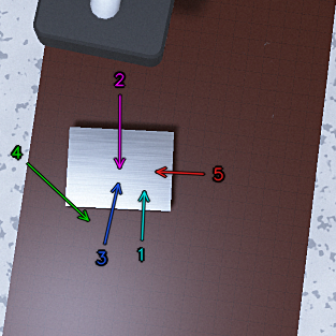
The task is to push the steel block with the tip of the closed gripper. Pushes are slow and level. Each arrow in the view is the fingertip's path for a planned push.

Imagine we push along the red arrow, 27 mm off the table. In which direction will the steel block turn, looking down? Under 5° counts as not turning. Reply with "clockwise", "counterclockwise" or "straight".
straight
